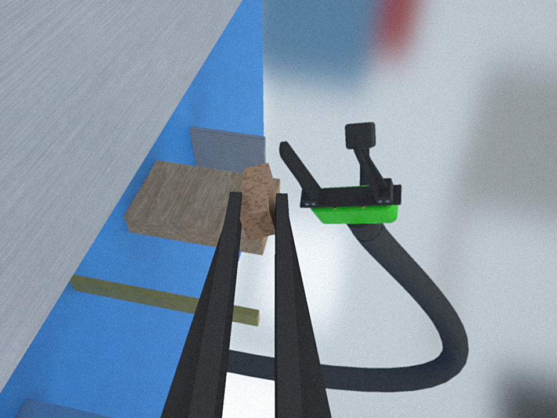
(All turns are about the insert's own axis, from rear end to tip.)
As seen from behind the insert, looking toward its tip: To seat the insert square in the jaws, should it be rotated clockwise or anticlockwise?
Clockwise

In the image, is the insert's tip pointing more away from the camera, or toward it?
Away
